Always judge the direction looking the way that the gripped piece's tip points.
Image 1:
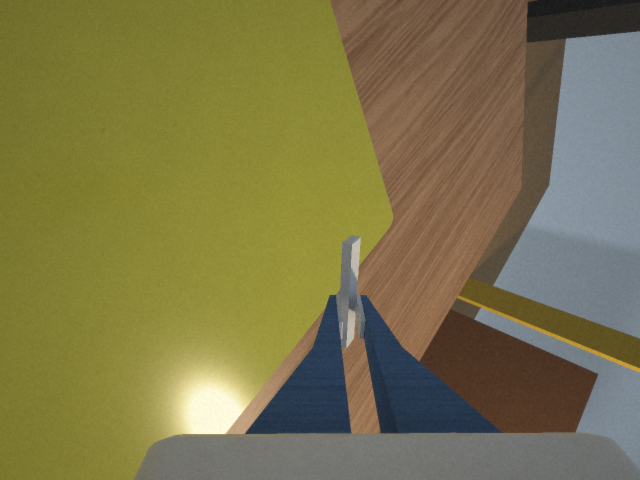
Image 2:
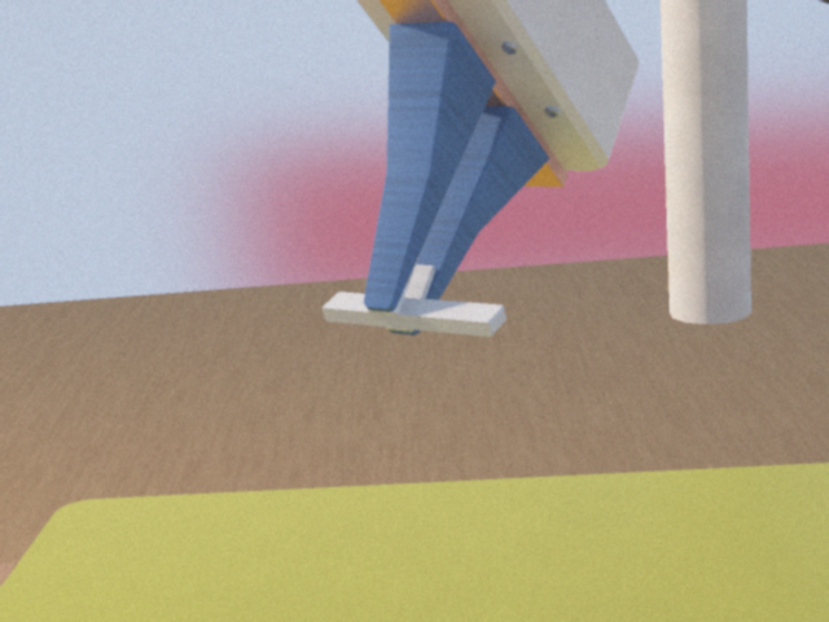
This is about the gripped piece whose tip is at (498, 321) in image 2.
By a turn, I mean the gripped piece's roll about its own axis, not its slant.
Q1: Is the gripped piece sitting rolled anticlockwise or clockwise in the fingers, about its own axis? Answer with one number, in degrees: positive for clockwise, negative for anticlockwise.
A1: -31
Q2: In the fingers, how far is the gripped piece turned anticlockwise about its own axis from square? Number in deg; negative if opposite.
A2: 31
